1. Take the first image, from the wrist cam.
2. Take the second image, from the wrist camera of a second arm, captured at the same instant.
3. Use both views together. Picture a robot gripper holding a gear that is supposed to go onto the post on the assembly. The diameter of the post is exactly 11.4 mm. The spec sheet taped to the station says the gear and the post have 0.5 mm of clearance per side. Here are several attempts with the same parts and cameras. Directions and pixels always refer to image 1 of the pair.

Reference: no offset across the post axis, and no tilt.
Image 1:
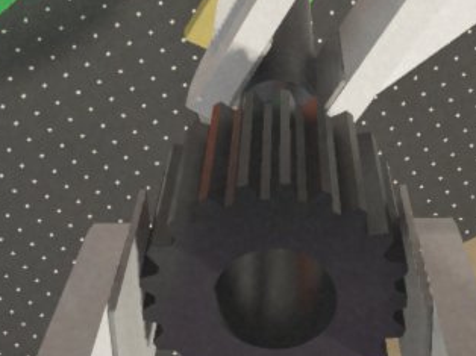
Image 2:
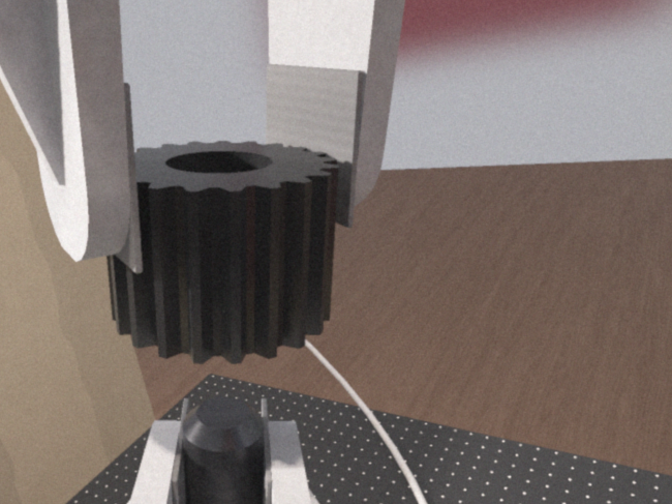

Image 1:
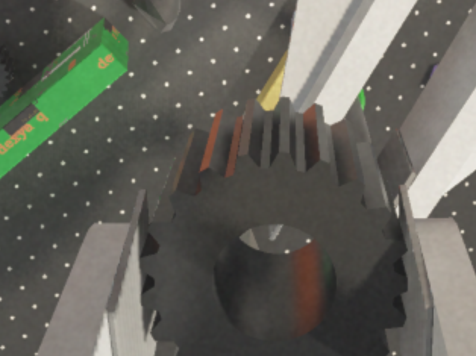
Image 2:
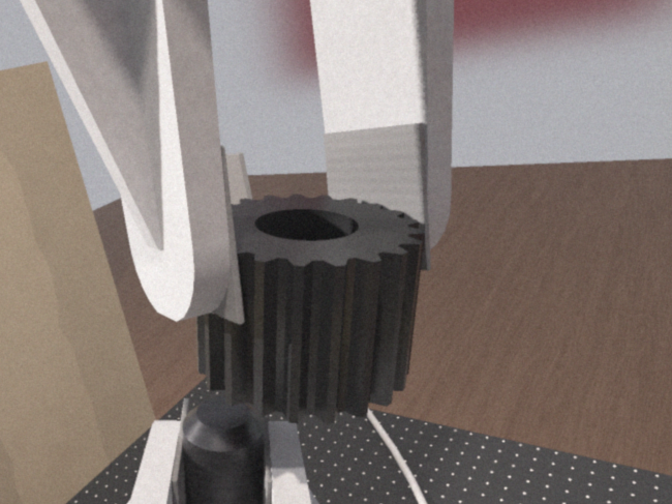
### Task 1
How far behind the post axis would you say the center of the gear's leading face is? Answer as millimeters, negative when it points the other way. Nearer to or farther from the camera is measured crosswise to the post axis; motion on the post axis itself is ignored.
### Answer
-5.6

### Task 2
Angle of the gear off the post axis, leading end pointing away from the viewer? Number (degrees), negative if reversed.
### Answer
0
